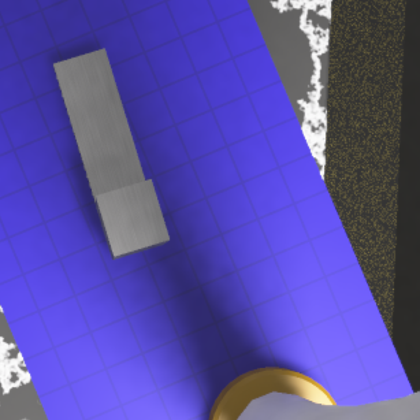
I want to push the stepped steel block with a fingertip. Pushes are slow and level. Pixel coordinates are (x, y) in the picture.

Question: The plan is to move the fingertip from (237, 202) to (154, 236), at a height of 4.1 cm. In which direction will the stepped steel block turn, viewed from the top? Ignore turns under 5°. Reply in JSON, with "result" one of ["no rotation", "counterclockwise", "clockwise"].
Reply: {"result": "clockwise"}
